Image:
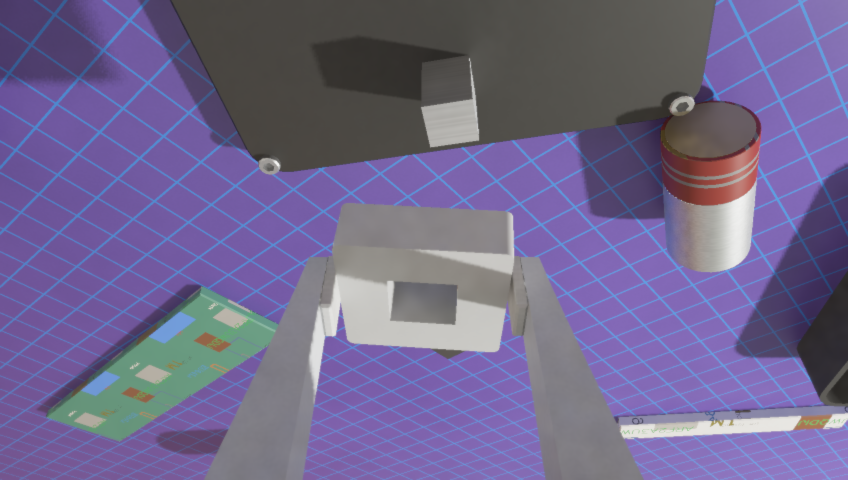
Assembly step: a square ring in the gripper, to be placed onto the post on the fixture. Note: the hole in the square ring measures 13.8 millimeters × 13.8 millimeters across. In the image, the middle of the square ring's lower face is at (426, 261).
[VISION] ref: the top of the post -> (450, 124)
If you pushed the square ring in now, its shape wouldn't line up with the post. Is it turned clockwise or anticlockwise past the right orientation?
It's turned clockwise past it.

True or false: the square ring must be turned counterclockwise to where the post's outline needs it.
True

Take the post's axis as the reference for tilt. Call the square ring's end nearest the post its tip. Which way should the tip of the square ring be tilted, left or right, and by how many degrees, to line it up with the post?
Left, 4.0 degrees

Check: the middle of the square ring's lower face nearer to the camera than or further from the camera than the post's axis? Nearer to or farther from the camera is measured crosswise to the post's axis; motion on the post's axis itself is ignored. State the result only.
Further

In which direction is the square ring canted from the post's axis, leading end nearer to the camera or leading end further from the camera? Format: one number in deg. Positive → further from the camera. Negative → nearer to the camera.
-0.8

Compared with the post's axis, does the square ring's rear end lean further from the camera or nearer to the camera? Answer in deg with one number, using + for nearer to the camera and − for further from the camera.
-0.8

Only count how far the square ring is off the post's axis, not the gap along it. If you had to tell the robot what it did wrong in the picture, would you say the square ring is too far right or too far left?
I'd say it's too far left.

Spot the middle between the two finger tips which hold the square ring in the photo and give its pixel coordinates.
(423, 270)

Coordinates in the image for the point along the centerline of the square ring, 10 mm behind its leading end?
(422, 299)

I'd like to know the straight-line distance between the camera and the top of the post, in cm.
15.6 cm

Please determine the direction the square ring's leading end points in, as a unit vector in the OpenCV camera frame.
[0.07, -0.75, 0.66]

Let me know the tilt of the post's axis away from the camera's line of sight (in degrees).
37.1°

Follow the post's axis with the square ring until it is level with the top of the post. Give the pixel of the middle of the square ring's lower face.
(426, 144)

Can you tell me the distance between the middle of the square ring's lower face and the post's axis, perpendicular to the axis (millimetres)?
8.8 mm
